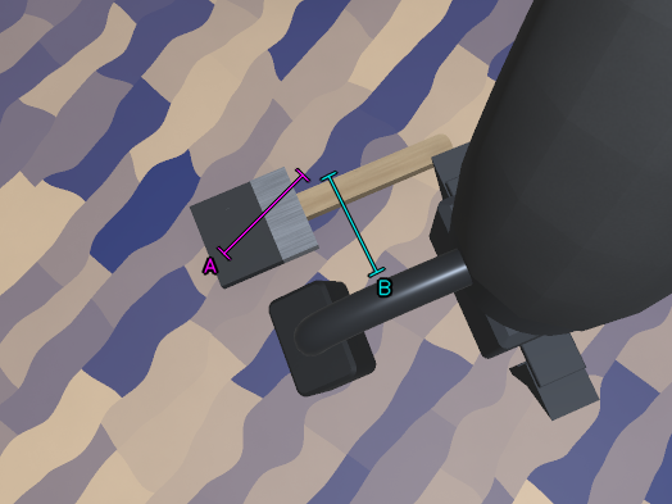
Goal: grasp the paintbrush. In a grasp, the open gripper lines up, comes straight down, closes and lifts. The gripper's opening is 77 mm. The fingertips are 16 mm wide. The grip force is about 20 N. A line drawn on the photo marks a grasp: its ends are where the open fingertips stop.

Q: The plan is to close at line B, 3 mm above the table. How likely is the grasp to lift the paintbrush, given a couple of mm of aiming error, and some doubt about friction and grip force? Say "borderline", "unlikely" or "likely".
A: likely
